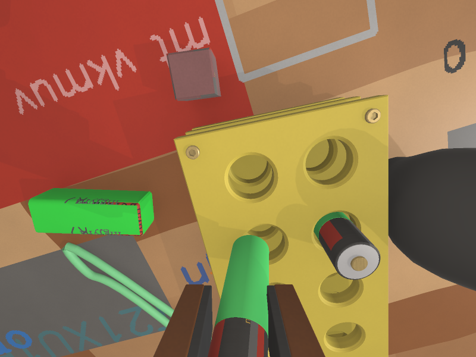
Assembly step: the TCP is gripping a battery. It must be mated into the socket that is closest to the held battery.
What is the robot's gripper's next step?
Swing the battery's back end 8° right and 4° to the near side, pivoting on its tip. Move the battery 5.5 mm right. Then slide it straight in.

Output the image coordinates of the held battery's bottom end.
(250, 249)

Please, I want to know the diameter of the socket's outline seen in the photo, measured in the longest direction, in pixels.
42 px

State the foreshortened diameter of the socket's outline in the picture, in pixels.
36 px

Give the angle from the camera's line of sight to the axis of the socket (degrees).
34°

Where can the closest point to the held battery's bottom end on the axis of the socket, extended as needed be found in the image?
(264, 246)

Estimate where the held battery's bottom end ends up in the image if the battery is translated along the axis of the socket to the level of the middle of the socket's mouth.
(250, 247)

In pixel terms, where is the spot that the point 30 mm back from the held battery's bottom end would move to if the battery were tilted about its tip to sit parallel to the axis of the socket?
(255, 316)

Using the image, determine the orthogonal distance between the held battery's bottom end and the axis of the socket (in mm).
5.5 mm
